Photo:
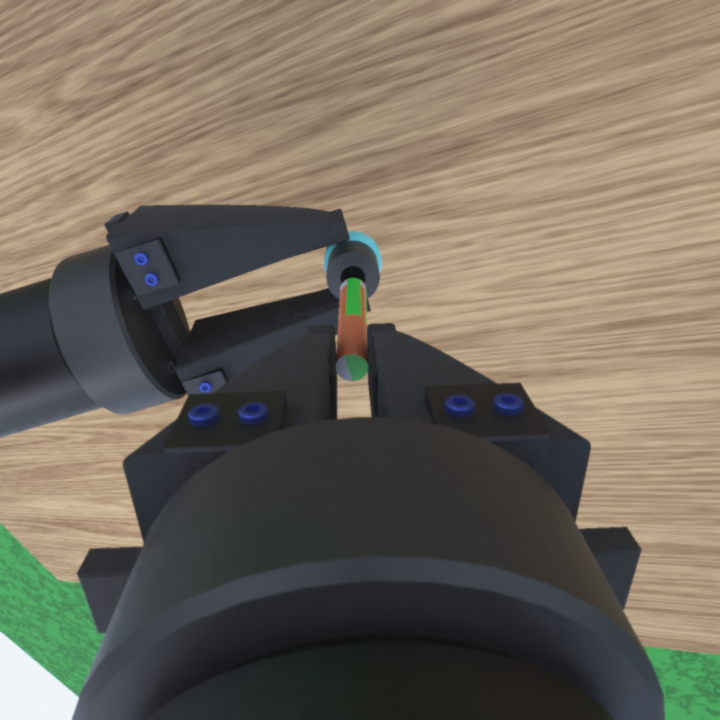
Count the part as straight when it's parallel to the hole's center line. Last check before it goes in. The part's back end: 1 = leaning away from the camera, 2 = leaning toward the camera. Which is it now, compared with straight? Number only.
1
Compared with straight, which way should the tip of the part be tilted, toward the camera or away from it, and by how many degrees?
Away from the camera, 4°
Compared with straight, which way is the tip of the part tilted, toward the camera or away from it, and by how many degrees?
Toward the camera, 4°
